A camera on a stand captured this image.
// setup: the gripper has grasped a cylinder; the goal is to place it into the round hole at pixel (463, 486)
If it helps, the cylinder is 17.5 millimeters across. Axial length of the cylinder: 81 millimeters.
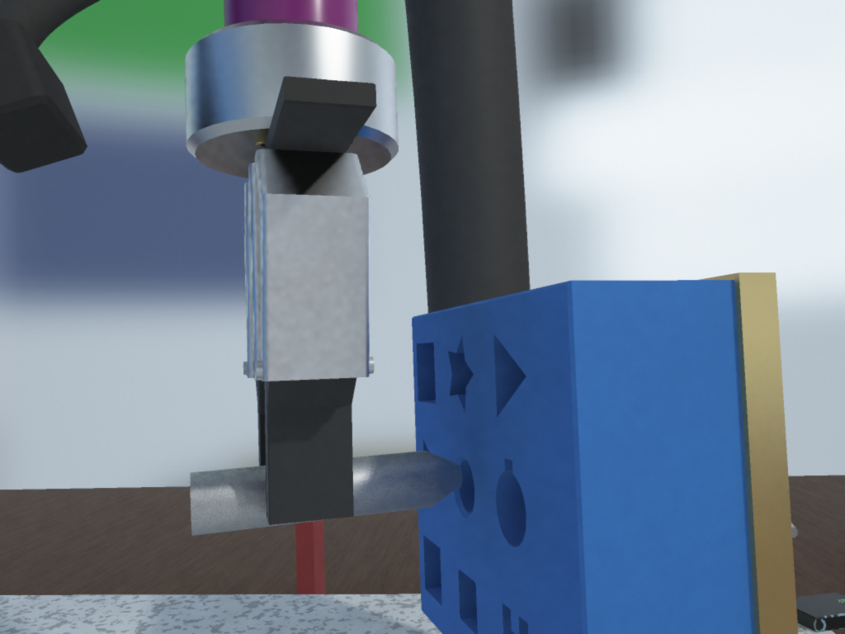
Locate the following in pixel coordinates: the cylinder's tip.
(458, 475)
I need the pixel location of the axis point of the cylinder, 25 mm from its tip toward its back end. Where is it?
(382, 483)
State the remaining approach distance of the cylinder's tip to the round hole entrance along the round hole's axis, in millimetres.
5.8 mm
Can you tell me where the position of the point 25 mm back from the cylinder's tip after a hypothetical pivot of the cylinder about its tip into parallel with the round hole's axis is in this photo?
(382, 481)
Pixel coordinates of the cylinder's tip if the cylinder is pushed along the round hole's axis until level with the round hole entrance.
(475, 473)
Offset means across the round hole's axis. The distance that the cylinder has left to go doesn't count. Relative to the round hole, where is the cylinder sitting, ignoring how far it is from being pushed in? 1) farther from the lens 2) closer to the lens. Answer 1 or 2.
2
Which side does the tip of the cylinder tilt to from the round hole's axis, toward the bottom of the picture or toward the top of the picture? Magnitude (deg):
up, 1 degree
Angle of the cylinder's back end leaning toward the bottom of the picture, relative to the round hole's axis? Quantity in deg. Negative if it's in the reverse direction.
+1
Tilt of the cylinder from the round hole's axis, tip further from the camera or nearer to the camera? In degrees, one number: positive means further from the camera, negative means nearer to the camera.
0
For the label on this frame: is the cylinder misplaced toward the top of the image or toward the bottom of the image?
Top
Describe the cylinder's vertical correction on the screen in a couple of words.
Move it down
